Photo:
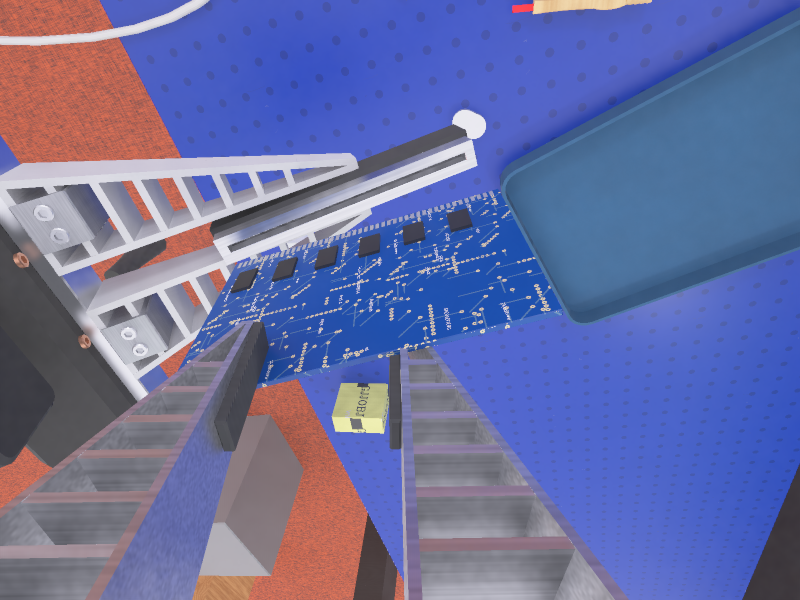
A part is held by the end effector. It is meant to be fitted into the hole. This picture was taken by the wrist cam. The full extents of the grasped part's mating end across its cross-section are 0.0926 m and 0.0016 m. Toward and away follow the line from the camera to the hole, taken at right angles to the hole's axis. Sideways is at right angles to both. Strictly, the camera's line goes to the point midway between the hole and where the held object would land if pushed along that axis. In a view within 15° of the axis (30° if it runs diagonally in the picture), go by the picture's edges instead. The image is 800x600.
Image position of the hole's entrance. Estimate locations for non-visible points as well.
x=349, y=202
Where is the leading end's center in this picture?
x=362, y=229
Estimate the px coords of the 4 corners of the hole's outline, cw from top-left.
x=231, y=244, x=461, y=154, x=463, y=161, x=234, y=251
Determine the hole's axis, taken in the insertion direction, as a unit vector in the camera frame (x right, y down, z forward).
[-0.25, -0.49, 0.84]
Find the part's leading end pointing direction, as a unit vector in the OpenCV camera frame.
[-0.02, -0.57, 0.82]
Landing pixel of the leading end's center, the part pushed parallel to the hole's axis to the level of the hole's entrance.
x=352, y=210
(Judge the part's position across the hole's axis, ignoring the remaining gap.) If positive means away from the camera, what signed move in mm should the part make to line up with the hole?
-3.4 mm
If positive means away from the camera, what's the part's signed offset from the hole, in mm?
+3.4 mm
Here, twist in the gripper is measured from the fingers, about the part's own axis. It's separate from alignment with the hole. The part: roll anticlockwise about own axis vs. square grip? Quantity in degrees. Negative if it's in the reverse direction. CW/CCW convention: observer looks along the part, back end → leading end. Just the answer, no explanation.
17
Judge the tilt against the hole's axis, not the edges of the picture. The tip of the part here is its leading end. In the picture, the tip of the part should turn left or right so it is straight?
left
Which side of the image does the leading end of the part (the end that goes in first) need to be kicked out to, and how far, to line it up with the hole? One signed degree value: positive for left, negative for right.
14°
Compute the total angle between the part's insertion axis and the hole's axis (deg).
14°
